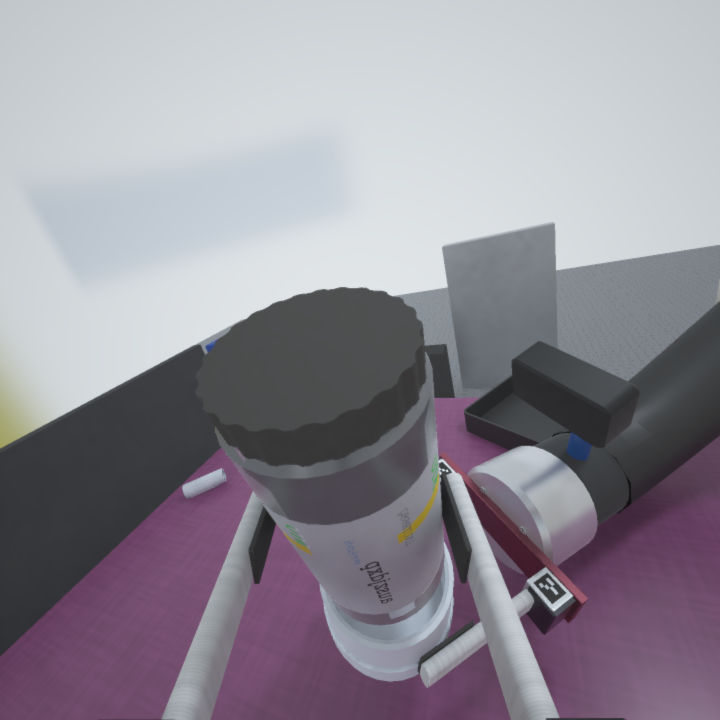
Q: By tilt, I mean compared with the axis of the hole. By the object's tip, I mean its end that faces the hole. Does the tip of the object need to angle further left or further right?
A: Further left
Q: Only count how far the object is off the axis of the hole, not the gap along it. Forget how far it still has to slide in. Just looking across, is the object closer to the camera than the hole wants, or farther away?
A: closer
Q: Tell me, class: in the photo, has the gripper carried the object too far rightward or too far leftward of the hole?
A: It has carried it too far leftward.
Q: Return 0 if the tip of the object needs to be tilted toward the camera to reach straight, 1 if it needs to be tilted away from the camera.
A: 0
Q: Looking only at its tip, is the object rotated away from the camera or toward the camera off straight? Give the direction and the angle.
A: Away from the camera, 5°
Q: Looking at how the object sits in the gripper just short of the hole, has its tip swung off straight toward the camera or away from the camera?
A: Its tip has swung 5° away from the camera.
